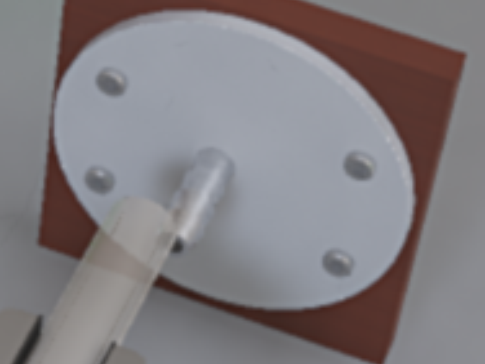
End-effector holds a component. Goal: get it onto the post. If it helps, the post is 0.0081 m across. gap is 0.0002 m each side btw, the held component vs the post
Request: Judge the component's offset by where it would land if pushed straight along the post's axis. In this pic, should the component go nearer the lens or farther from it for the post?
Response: Farther
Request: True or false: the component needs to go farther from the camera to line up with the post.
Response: True
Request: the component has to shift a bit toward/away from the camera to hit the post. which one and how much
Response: away, 1.9 mm
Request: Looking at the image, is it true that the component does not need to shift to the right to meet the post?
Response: No
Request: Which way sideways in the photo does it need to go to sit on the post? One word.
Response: right
